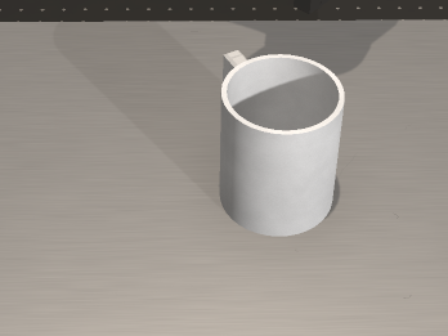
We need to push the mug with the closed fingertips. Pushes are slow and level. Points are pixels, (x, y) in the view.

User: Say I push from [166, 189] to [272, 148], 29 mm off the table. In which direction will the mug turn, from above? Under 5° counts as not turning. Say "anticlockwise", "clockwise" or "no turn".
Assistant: clockwise
